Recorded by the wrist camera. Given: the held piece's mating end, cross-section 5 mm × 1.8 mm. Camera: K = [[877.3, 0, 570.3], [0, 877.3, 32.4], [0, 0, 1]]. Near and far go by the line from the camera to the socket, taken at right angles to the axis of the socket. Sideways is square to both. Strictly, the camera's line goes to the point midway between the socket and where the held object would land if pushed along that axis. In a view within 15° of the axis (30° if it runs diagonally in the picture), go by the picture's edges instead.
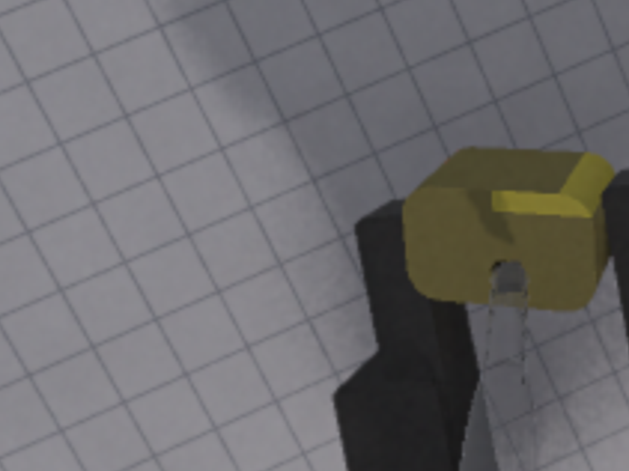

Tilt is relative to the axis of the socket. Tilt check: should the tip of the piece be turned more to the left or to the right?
right
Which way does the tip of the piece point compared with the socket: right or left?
Left
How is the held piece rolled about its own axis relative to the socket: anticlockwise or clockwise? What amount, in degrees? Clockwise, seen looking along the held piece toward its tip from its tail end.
Unclear from this view: probably between 15° clockwise and 16° anticlockwise. I'd look again from closer, or from another side.
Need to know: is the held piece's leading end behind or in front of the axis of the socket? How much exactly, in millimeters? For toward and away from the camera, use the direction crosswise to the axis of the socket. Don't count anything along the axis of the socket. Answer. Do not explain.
2.8 mm in front
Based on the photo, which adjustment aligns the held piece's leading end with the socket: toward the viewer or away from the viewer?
away
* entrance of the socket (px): x=503, y=267
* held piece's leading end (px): x=510, y=265
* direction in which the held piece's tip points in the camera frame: [-0.04, -0.26, 0.96]
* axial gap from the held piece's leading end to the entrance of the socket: 2.7 mm
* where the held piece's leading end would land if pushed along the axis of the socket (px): x=515, y=259
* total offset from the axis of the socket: 3.0 mm
